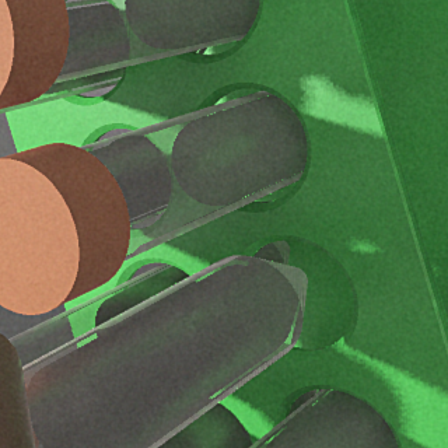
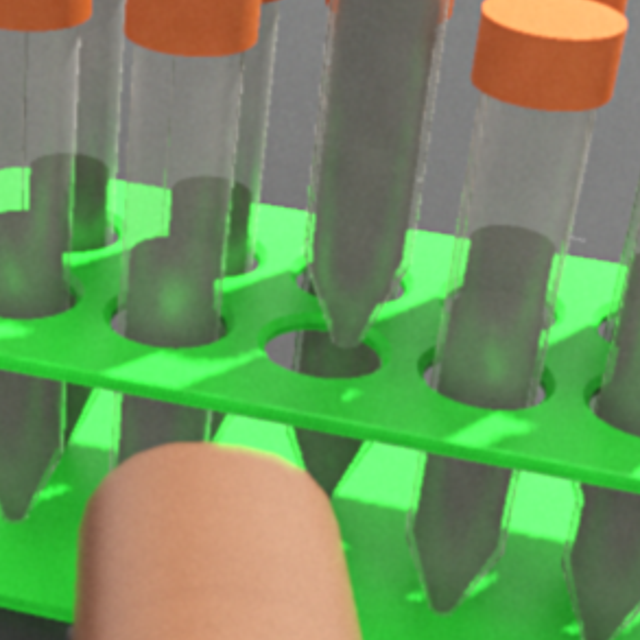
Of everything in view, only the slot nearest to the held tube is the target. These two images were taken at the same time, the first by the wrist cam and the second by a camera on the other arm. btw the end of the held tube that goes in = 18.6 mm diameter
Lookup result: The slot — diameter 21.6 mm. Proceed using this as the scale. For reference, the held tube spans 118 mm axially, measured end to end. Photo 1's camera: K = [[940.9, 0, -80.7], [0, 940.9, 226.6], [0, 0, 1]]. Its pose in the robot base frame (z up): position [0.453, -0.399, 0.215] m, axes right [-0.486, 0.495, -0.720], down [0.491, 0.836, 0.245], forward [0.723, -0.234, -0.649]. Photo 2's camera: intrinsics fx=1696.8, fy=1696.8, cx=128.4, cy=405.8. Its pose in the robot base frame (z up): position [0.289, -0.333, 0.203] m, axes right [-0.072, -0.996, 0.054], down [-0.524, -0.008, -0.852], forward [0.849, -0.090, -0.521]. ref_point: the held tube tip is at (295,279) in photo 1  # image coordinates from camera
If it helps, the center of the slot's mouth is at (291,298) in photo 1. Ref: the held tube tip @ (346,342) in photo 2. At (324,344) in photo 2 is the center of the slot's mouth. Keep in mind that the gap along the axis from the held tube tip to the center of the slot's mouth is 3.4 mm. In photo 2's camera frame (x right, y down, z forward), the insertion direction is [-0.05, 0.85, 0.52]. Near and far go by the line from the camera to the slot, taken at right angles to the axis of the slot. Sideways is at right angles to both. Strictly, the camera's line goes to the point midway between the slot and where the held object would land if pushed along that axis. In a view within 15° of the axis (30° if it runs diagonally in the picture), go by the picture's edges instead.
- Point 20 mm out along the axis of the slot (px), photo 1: (237,332)
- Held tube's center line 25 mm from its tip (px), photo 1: (223,324)
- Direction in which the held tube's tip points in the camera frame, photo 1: [0.72, -0.26, 0.64]
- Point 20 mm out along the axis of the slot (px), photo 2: (337,244)
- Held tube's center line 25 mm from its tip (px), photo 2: (362,212)
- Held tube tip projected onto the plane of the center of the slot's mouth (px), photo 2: (343,358)
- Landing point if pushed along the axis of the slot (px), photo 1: (303,274)
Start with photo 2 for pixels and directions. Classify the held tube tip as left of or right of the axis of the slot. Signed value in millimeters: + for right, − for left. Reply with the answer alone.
3.8
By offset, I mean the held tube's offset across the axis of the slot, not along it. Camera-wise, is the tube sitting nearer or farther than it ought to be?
nearer
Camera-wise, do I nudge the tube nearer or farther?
farther
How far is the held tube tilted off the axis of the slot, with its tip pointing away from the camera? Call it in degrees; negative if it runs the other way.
-0.5
